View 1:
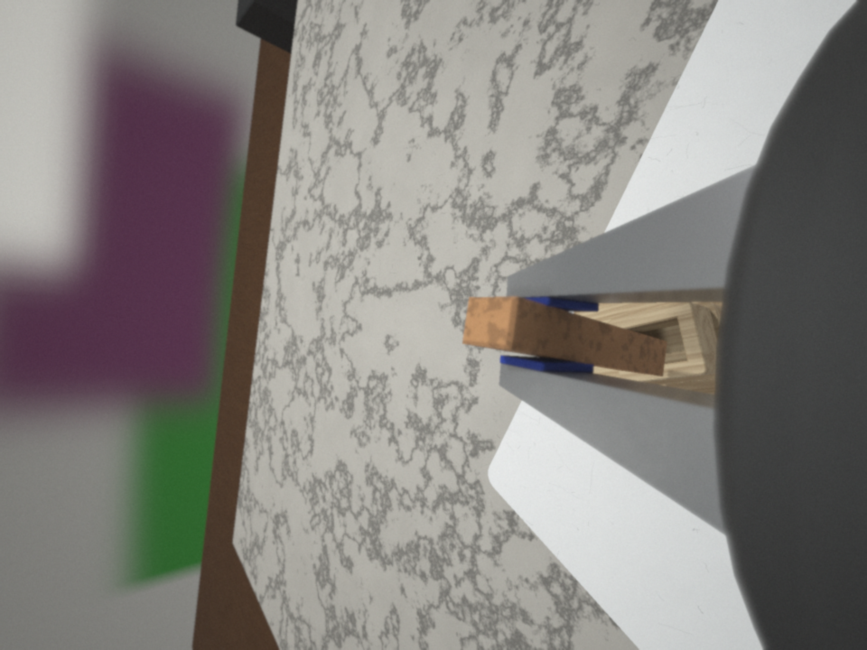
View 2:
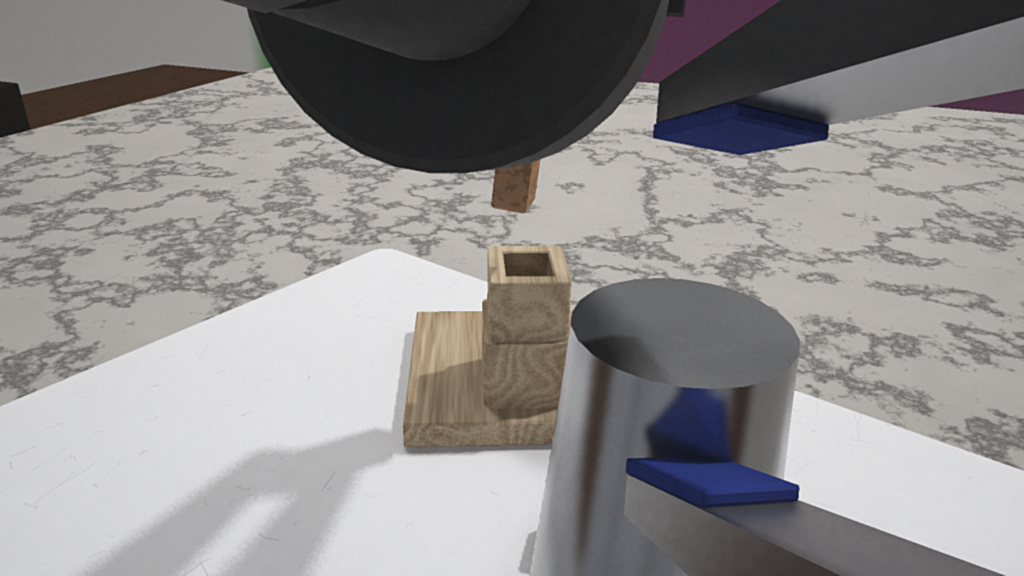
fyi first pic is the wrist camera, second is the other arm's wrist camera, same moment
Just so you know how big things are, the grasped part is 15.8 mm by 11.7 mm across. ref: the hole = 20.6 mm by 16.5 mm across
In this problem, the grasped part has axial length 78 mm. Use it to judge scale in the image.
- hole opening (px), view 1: [653, 344]
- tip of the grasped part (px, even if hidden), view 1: [642, 356]
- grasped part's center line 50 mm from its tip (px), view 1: [557, 337]
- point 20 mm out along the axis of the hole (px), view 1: [631, 342]
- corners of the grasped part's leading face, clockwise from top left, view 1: [624, 341], [665, 344], [661, 373], [620, 368]
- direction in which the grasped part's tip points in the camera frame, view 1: [0.78, 0.15, 0.61]
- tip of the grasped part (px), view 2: [513, 204]
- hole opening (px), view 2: [527, 263]
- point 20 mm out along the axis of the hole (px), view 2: [529, 209]
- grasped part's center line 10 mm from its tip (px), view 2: [516, 176]
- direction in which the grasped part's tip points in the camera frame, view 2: [-0.12, 0.90, 0.41]
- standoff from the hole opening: 23.2 mm
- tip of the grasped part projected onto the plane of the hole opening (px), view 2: [511, 268]
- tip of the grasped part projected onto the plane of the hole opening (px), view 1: [667, 357]
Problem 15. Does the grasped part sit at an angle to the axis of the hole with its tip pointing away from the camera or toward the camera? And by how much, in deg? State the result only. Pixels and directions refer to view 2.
toward, 1.8 degrees
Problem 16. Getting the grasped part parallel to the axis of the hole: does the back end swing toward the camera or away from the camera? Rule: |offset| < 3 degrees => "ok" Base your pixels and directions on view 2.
ok
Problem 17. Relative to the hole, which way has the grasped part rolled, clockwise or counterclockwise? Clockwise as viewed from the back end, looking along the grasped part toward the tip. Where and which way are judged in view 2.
clockwise
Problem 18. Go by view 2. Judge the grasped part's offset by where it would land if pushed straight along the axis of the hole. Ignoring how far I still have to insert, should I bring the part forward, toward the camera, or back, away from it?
I should bring it back.
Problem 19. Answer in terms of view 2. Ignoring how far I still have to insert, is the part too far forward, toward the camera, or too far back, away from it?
It's too far forward.
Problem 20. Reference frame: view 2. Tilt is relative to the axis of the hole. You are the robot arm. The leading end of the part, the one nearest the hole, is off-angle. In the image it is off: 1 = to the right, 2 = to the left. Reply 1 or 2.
2
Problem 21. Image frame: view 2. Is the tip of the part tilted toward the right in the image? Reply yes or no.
no
